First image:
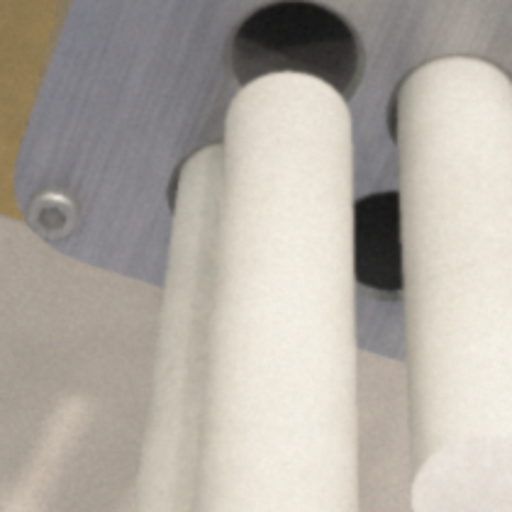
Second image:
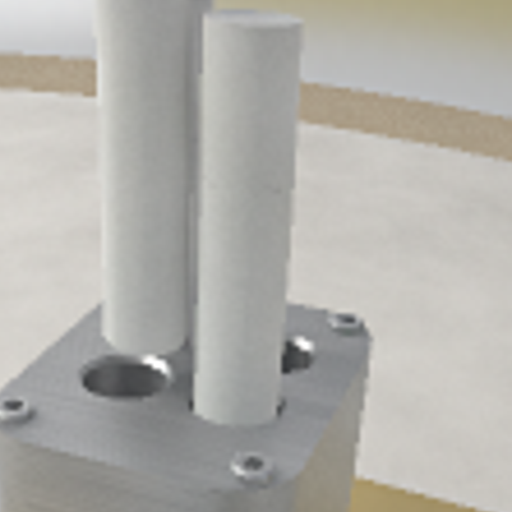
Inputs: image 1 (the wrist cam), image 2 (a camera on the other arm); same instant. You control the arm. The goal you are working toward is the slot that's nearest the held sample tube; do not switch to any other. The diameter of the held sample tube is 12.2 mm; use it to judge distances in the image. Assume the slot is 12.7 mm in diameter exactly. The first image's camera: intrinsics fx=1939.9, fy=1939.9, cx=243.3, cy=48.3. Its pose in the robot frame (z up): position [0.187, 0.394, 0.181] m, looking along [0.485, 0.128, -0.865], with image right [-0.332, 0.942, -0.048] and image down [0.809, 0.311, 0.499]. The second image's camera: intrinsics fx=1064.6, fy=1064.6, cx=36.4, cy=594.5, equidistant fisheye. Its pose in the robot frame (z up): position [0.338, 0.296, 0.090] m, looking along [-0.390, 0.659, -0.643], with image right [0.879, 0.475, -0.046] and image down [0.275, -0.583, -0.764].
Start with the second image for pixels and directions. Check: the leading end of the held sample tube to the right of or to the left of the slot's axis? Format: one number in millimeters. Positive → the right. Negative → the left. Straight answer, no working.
3
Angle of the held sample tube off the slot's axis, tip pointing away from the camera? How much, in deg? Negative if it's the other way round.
-0.6
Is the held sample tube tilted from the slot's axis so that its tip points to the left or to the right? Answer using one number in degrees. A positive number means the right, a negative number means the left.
0.3
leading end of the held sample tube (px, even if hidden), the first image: (288, 121)
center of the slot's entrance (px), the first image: (293, 60)
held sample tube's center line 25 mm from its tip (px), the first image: (283, 274)
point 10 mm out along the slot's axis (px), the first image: (291, 114)
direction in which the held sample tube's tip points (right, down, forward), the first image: [0.04, -0.49, 0.87]
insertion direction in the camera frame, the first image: [0.05, -0.50, 0.87]
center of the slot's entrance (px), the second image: (125, 375)
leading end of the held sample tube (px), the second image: (146, 339)
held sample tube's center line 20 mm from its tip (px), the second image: (145, 210)
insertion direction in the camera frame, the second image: [0.05, 0.76, 0.64]
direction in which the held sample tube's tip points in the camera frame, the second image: [0.05, 0.77, 0.64]
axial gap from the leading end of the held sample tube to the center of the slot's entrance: 6 mm
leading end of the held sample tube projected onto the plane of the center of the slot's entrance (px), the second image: (145, 377)
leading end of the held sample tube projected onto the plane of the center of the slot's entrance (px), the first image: (290, 87)
